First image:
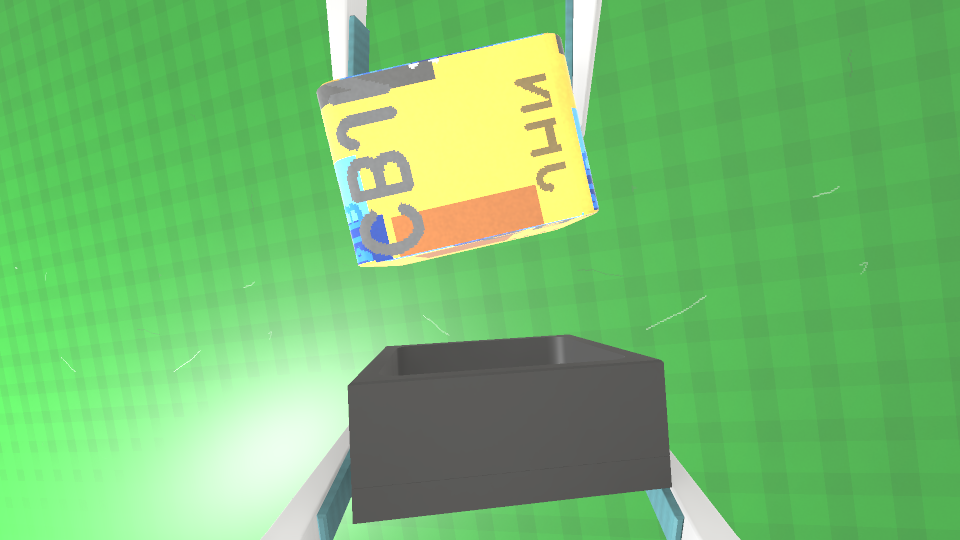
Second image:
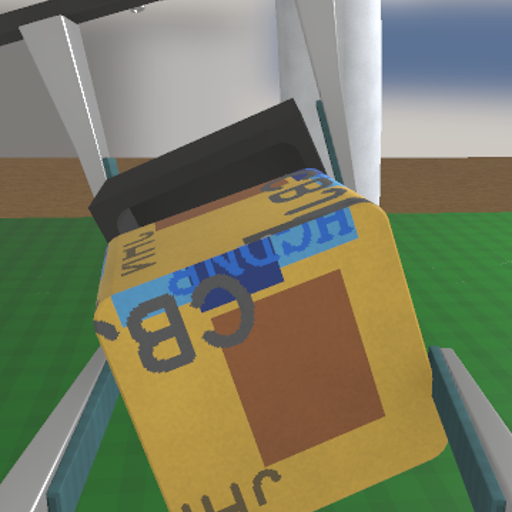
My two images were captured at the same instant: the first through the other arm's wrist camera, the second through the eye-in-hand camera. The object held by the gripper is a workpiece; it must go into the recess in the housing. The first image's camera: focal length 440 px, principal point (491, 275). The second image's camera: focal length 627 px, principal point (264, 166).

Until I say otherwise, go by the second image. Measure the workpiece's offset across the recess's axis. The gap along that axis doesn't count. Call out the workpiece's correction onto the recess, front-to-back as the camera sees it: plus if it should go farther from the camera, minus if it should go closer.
+1.7 mm
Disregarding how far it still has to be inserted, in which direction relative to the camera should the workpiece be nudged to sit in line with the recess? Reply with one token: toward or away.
away
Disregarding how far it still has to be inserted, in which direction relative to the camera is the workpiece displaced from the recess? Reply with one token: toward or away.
toward
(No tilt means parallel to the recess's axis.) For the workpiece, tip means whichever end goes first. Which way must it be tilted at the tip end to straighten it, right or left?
right
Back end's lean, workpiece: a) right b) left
a
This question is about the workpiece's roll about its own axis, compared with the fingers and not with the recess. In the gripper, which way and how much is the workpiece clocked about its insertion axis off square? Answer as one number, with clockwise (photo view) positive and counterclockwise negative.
-18°
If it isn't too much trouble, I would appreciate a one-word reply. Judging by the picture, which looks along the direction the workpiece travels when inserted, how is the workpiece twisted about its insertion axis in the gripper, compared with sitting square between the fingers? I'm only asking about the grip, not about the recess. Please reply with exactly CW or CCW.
CCW
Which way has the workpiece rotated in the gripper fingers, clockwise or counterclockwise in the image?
Counterclockwise
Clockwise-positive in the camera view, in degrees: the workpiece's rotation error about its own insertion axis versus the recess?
7°
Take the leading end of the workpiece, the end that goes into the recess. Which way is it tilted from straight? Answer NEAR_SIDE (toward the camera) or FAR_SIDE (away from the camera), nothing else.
FAR_SIDE
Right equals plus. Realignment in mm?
-1.3 mm
